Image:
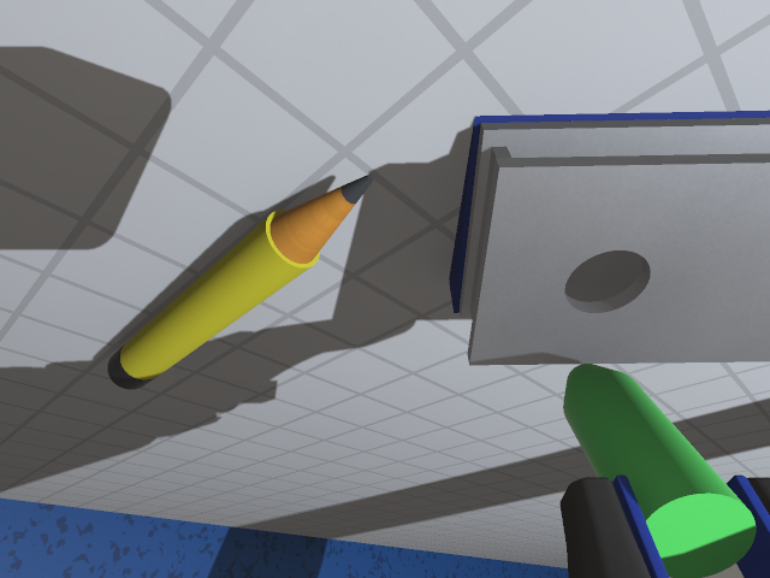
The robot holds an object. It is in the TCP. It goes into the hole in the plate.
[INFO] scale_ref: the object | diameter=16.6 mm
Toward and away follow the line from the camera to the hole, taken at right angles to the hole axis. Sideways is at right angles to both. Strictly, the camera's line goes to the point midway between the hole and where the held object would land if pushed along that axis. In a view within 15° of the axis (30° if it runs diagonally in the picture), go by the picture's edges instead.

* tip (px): [585, 379]
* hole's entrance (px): [606, 283]
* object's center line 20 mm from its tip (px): [622, 432]
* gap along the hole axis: 4.1 mm
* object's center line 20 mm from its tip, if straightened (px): [617, 457]
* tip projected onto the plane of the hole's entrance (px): [580, 366]
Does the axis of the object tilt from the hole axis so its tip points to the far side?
yes
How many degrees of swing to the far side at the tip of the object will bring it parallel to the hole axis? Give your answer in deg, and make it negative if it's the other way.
-19
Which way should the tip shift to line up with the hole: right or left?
right
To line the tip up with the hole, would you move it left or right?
right
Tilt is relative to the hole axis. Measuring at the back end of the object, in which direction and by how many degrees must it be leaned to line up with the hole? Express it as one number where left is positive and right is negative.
+9°
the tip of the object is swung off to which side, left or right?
left
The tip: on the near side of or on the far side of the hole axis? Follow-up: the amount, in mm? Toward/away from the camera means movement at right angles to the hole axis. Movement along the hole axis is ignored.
23.1 mm to the far side
